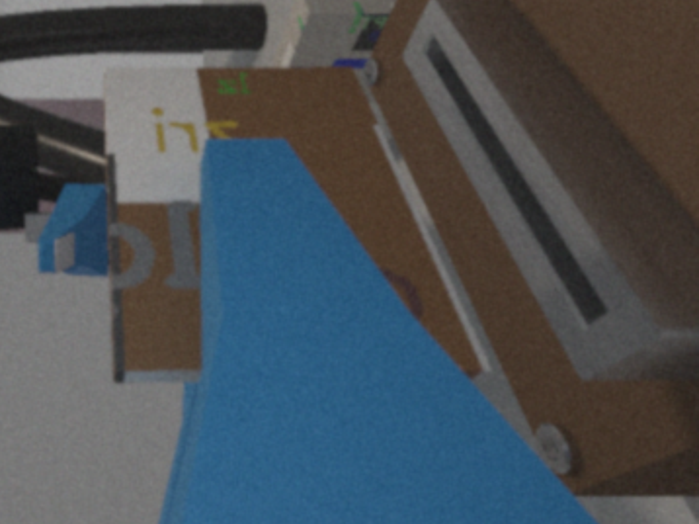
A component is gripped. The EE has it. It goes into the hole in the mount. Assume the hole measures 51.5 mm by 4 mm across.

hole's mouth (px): (494, 154)
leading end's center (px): (403, 194)
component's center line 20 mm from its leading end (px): (265, 195)
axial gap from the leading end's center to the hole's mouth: 15.5 mm
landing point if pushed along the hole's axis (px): (511, 194)
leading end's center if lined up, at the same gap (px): (391, 154)
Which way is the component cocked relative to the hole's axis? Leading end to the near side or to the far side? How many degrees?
0.0°
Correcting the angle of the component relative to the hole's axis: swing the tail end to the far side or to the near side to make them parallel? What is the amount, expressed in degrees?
0.0°
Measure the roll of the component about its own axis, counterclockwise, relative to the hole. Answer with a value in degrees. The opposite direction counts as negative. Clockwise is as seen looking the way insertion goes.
0.0
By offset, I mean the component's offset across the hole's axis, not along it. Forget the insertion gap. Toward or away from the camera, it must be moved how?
Away from the camera
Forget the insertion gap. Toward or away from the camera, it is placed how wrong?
Too much toward the camera
